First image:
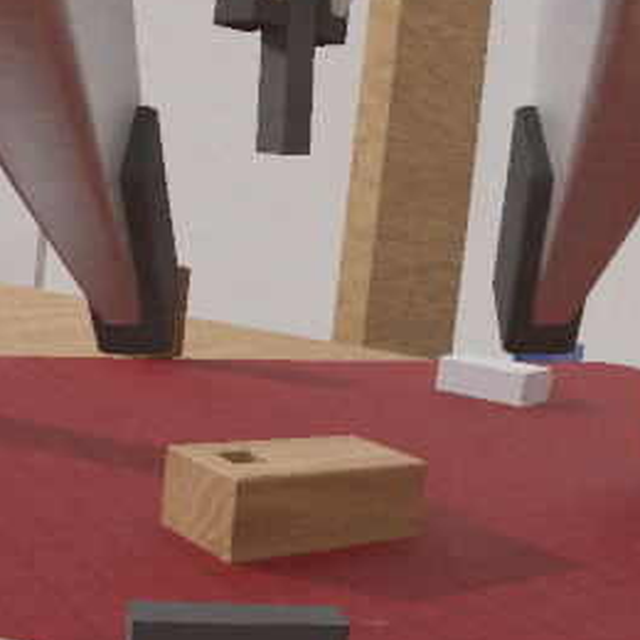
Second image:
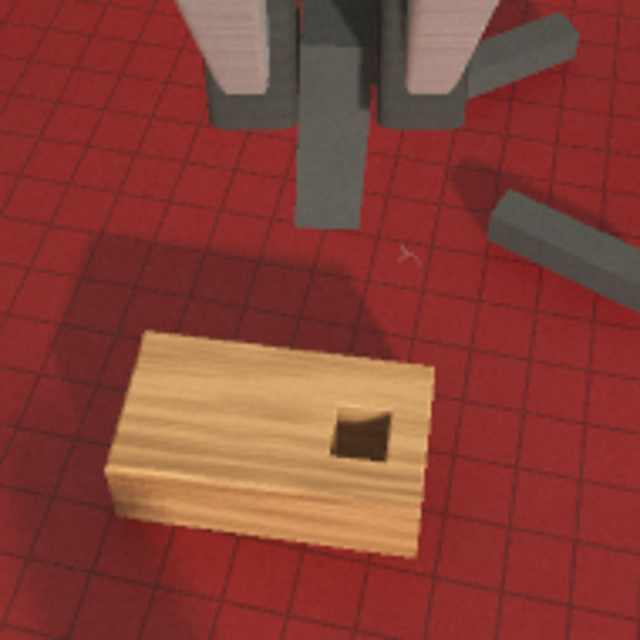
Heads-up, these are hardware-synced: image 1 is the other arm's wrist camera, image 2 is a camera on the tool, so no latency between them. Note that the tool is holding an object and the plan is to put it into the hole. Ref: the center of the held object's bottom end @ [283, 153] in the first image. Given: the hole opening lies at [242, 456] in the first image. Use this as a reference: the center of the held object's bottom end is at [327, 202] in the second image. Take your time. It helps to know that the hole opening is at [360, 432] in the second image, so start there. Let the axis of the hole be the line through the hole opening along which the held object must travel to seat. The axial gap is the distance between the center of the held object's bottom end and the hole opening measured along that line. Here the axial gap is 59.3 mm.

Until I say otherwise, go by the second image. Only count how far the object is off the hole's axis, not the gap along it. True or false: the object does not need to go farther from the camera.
False
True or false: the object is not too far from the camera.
True
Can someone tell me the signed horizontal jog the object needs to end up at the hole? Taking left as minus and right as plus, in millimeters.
+5 mm
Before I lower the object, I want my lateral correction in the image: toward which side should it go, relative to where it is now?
The right.
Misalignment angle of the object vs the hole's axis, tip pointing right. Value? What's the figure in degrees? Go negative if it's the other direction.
-2
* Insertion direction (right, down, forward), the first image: [-0.11, 0.99, 0.09]
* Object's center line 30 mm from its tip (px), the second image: [337, 28]
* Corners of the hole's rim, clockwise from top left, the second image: [337, 403], [391, 410], [385, 461], [329, 453]
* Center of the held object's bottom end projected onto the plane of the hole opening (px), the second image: [329, 448]
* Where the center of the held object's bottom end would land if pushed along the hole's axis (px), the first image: [251, 451]
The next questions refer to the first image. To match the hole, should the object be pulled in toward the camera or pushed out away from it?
Pulled in
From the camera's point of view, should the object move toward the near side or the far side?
Toward the near side.
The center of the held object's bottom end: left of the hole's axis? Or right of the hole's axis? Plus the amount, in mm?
Right, 2 mm
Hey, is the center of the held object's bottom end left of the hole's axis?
No
